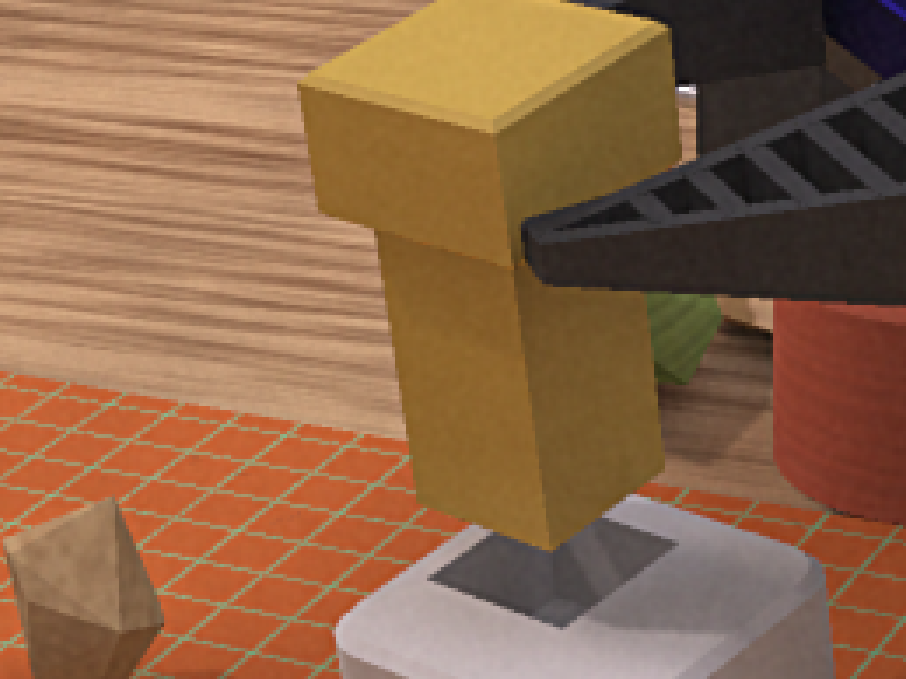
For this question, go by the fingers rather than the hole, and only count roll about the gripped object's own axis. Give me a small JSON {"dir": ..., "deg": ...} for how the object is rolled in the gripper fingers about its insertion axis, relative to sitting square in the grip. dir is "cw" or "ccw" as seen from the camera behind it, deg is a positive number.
{"dir": "ccw", "deg": 28}
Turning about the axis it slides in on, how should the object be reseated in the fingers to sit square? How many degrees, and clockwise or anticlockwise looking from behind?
28 degrees clockwise
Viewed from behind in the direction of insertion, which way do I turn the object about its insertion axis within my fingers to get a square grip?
Clockwise
